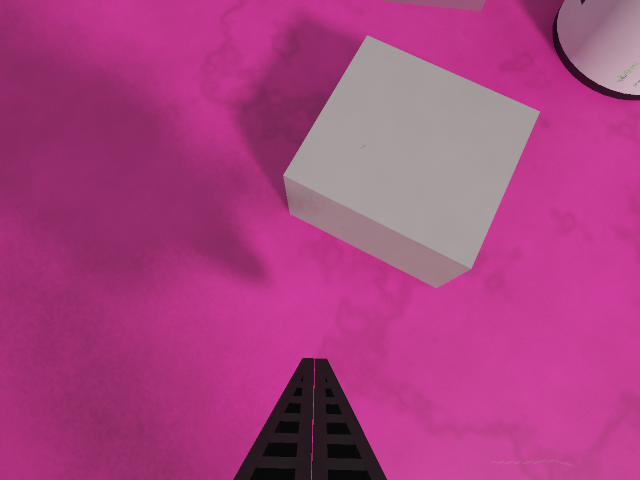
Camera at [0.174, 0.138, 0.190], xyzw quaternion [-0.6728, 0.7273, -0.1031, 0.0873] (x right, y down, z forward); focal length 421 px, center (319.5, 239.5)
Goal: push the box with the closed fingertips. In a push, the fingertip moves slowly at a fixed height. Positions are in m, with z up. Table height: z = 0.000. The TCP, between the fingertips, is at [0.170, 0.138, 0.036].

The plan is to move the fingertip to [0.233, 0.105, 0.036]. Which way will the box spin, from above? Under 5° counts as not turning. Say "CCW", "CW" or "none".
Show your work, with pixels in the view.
The push goes from [314, 367] to [387, 194].
In the view, it goes mostly up.
The center of mass is at [403, 167]. Projected to the push's height, it's at [410, 152].
The push's line passes through the center of mass.
Pushing up, through the center of mass, slides it with almost no turn.
Answer: none
